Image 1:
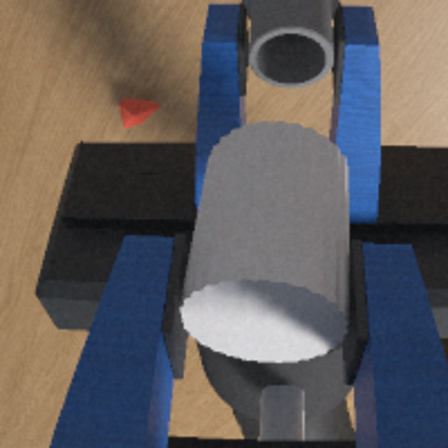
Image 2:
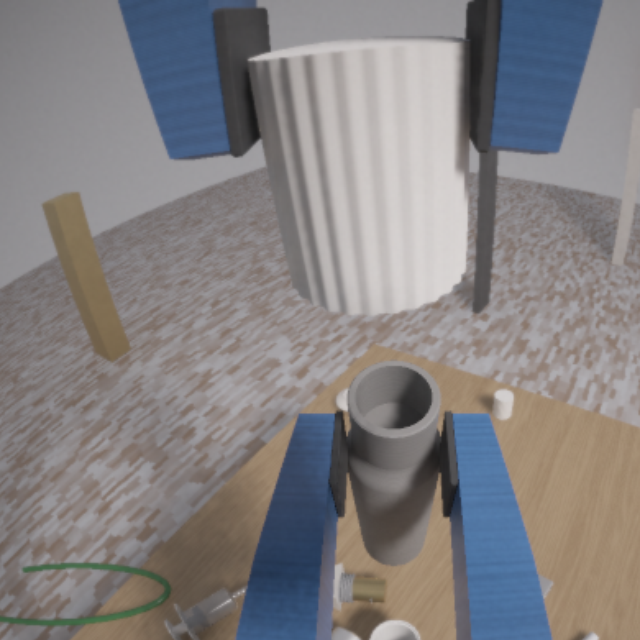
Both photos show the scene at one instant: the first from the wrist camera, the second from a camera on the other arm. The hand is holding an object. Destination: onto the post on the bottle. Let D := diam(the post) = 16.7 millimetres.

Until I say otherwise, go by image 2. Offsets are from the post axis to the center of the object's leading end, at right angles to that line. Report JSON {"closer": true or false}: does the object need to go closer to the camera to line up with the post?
{"closer": true}
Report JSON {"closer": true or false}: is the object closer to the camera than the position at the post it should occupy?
{"closer": false}
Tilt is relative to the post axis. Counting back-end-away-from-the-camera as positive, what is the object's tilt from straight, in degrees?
7 degrees
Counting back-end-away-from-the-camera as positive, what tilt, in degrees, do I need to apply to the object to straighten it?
-7 degrees
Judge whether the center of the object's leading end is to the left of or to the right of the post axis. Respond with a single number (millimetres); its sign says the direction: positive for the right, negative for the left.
-2
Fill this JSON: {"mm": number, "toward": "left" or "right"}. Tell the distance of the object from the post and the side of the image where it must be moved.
{"mm": 2, "toward": "right"}
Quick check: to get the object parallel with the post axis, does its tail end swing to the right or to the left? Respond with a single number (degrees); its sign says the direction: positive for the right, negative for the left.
3
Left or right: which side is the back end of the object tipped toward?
Left
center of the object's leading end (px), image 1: (277, 173)
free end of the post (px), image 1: (291, 59)
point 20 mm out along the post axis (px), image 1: (291, 139)
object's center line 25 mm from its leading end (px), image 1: (265, 305)
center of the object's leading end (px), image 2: (377, 262)
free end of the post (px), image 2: (393, 395)
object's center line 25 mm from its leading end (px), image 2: (360, 70)
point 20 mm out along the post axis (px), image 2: (393, 315)
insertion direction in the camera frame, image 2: [0.00, 0.57, 0.82]
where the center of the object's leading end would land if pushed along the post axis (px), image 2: (381, 388)
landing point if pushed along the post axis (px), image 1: (280, 53)
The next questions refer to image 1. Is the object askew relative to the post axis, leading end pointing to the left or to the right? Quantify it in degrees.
right, 3°
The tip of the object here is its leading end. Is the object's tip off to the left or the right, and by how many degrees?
The right, 3°
